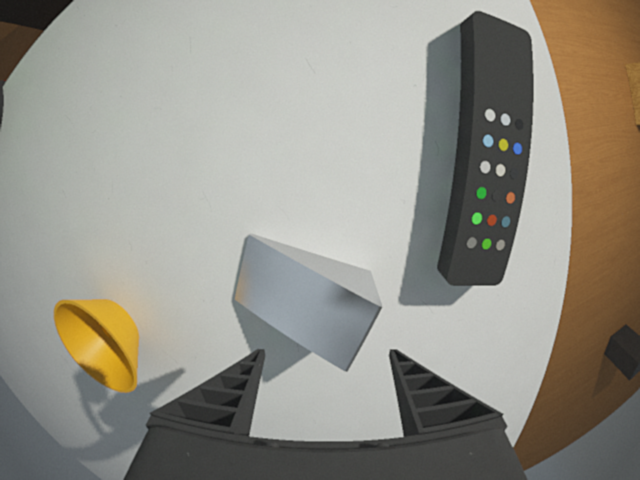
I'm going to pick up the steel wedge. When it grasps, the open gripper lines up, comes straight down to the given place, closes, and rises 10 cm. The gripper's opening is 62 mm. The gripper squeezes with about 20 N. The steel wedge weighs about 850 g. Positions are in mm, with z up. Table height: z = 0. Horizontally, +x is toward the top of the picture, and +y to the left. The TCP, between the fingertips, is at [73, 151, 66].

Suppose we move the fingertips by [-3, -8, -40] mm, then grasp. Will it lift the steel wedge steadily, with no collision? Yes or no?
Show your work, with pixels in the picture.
Open fingertips: [290, 313] and [389, 313]
Their height above the table: 26 mm
Way in: clear.
The fingers overlap it by 19 mm from their tips.
They meet a corner or a slope.
That's too steep for friction to hold.
Answer: No
